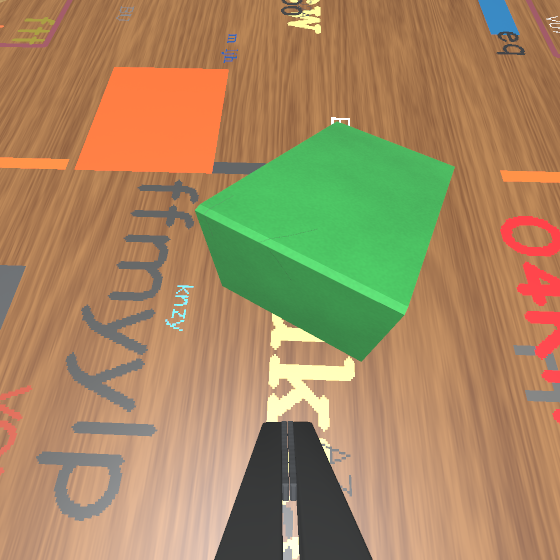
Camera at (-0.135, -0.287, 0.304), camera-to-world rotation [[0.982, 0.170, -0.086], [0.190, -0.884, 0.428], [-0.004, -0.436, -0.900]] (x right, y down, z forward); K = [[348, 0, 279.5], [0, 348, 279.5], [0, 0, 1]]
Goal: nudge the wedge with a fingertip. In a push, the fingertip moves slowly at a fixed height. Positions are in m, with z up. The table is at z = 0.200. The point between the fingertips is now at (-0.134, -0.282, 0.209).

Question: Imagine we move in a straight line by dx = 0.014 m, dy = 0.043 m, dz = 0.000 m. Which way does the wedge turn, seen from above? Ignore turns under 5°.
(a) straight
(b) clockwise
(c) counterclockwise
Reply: c
